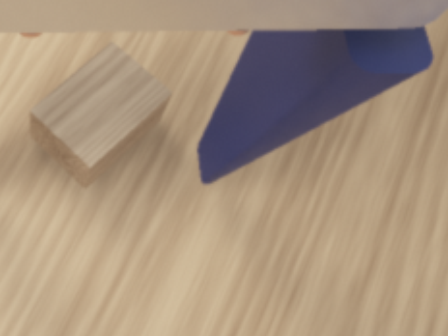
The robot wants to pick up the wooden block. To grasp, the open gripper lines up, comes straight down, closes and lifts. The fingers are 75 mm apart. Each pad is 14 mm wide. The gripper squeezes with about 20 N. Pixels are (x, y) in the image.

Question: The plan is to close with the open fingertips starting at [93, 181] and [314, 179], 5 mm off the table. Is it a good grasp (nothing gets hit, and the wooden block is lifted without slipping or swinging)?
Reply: No
